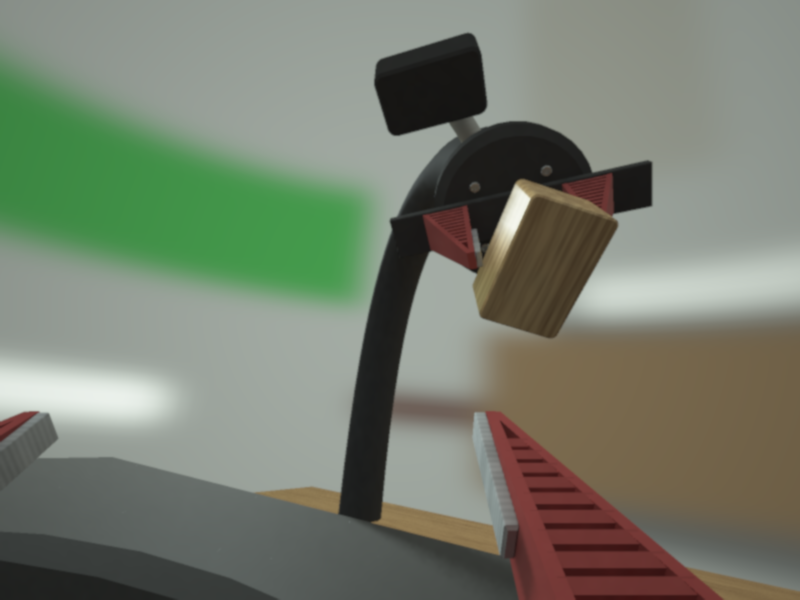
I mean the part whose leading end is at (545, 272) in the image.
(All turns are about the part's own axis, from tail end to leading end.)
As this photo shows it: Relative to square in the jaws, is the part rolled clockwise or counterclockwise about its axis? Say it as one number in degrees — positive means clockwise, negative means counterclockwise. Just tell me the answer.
31
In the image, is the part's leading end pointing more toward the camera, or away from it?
Toward
